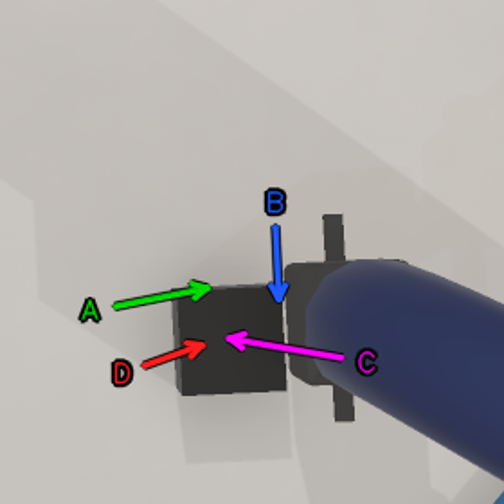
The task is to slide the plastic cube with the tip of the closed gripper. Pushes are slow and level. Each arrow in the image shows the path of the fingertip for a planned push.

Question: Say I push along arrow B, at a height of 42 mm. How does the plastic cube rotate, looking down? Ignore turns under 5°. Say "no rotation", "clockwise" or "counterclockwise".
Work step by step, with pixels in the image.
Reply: The push goes from [275, 227] to [278, 299].
In the image, it goes mostly down.
The center of mass is at [227, 338].
The push's line passes right of the center of mass.
Pushing down, right of the center of mass, turns it clockwise.
Answer: clockwise
